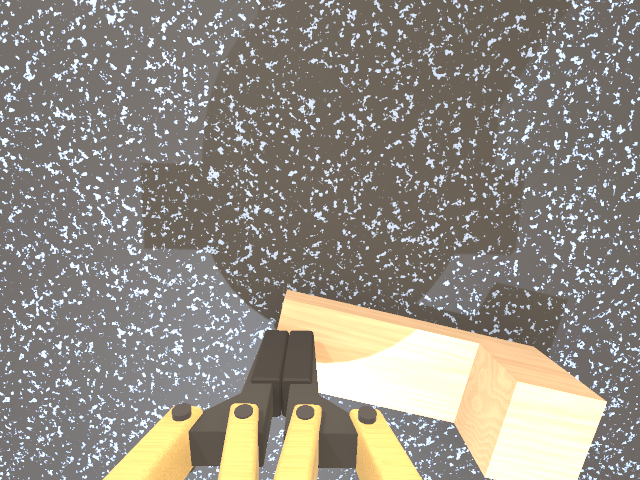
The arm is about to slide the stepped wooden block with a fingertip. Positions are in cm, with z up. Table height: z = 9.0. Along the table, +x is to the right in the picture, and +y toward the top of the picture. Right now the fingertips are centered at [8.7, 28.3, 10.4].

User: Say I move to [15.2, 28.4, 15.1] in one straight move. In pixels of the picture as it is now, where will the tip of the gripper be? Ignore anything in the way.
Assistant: [548, 428]

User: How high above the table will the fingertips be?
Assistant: 6.1 cm

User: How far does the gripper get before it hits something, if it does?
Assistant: All the way

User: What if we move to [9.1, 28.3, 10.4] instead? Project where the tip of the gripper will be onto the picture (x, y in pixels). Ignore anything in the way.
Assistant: [299, 346]

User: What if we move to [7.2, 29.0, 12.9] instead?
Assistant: [229, 362]
